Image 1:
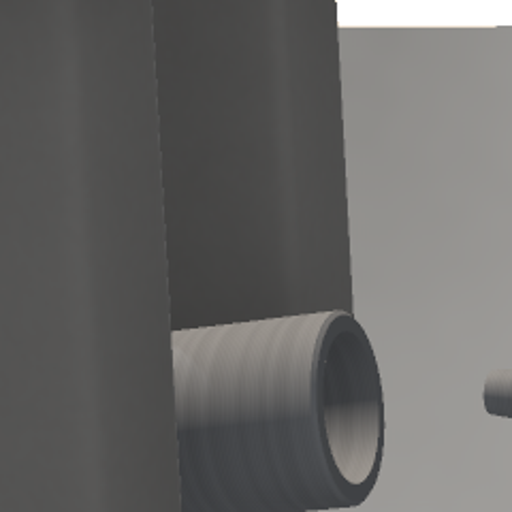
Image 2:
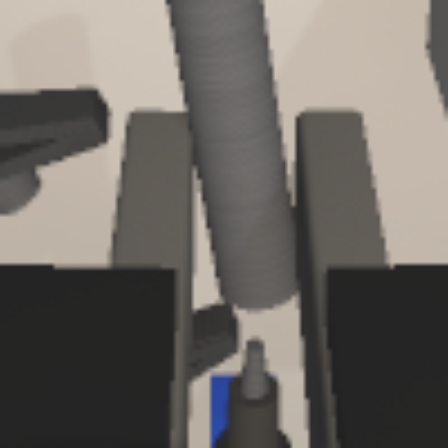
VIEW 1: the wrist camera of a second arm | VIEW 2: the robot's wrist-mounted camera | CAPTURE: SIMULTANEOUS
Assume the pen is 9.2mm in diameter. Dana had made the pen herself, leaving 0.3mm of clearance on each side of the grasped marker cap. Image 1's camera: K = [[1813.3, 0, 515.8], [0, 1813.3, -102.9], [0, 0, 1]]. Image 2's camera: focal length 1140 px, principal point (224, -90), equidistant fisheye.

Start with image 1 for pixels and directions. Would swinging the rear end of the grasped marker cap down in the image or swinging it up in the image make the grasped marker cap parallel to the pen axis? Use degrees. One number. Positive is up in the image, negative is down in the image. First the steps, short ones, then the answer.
Leading end at (351, 406)
10 mm back along its center line: (214, 422)
If it were straight, that would be at (222, 395)
The difference has a component of 27.3 px down in the image
At about 15.33 px/mm, that's 27.3 / 15.33 = 1.8 mm
Its rear end leans asin(1.8 / 10) = 10° that way, so its leading end points up in the image
Final answer: +10
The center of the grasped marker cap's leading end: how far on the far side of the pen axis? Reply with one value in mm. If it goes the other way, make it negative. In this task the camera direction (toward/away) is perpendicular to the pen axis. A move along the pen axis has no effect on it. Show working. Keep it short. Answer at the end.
Image 1: leading end at (351, 406), pen at (492, 391)
Image 2: leading end at (261, 286), pen at (255, 344)
Let g be the gap along the axis, d the offset away from image 1's camera, and s the offset downward in image 1
s ≈ 1.7 mm
In image 1 it looks 9.2 mm out along the axis: 0.92 g - 0.39 d = 9.2
In image 2 it looks 0.7 mm across the axis (right is positive): 0.93 d - 0.37 s = 0.7
Solving: g = 10.6 mm, d = 1.4 mm
Final answer: +1.4
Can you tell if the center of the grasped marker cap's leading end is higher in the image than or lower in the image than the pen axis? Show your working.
Leading end at (351, 406), pen at (492, 391)
Gap along the axis ≈ 10.6 mm
Pushed straight on, it lands at (498, 419)
Its miss has a component of 27.0 px down in the image
Scale that way ≈ 16.26 px/mm
Offset = 27.0 / 16.26 = 1.7 mm
Final answer: lower
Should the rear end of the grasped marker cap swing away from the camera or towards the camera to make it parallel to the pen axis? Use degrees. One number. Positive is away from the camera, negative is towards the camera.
+5
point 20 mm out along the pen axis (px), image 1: (221, 369)
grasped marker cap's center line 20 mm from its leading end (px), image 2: (242, 173)
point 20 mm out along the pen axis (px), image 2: (257, 248)
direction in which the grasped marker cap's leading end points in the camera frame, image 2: [0.15, 0.95, 0.28]
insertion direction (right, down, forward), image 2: [0.00, 0.91, 0.41]
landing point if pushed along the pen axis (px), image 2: (259, 335)
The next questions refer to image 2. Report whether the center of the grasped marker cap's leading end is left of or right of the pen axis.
right
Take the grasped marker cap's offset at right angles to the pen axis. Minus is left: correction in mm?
-0.7 mm
